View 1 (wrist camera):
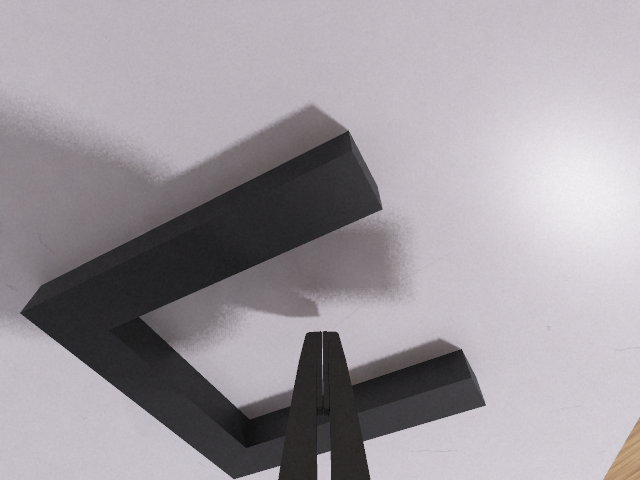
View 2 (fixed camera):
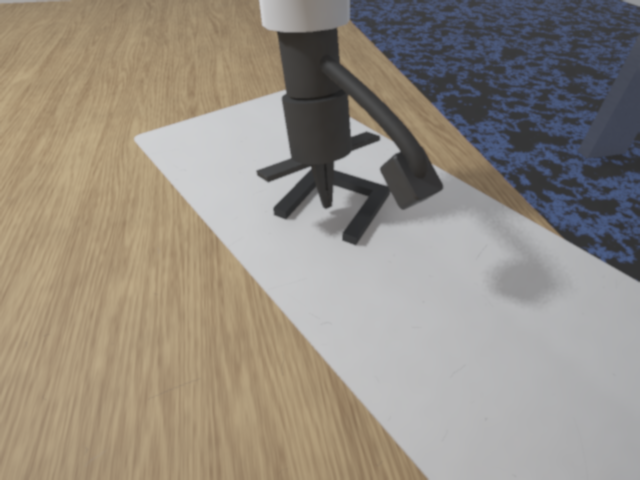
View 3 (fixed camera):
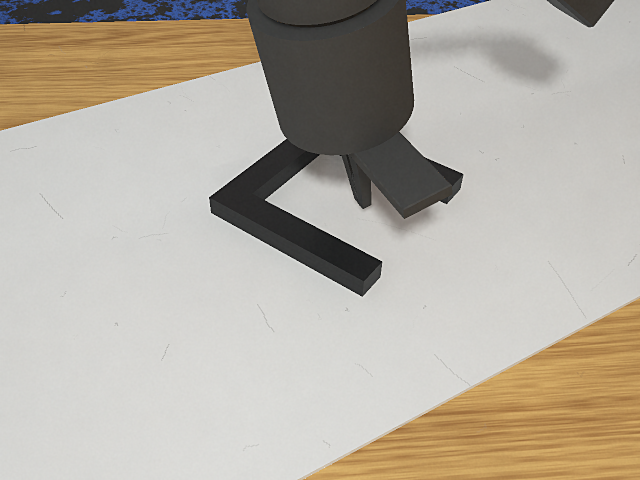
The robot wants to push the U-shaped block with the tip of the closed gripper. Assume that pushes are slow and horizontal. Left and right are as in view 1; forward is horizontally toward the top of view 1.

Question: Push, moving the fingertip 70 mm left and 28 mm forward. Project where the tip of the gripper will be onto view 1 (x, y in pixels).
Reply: (29, 257)

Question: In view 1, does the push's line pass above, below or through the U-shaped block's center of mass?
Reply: Above it

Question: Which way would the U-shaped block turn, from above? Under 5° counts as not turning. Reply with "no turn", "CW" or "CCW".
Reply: CCW

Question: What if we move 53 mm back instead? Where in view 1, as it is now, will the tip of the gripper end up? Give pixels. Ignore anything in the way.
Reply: (321, 440)

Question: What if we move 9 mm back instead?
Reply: (322, 357)

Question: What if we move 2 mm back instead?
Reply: (322, 341)

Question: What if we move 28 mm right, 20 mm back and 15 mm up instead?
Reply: (424, 425)
